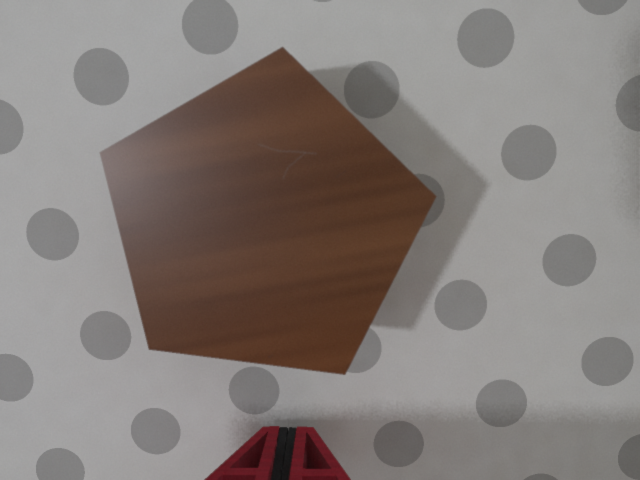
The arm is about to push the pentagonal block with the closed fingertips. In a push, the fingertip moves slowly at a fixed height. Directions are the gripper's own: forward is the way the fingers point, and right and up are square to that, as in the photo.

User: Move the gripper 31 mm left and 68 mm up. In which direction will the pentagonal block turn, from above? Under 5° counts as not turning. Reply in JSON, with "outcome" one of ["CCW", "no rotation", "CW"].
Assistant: {"outcome": "CW"}

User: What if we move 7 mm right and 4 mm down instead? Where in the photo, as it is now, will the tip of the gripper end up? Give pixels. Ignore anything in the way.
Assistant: (316, 468)

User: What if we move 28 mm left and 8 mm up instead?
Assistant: (180, 422)
